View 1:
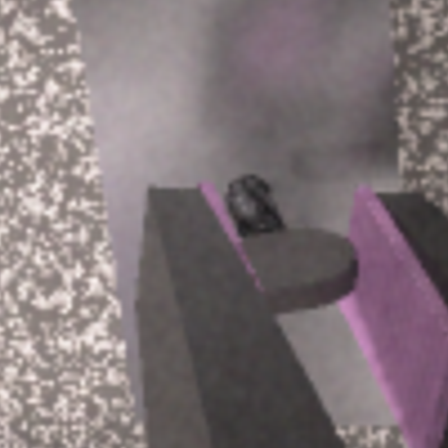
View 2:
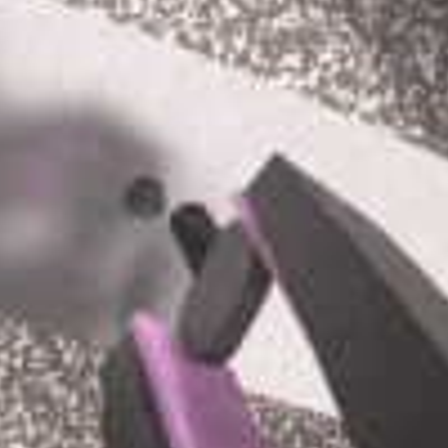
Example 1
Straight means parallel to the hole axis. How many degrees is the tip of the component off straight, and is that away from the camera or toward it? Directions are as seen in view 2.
2°, away from the camera
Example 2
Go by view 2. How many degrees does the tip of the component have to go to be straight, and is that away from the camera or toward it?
2°, toward the camera
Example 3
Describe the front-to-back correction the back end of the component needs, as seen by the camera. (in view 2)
Leaning away from the camera
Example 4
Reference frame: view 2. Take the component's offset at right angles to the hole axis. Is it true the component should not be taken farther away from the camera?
Yes
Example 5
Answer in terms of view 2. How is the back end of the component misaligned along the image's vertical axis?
Tilted down
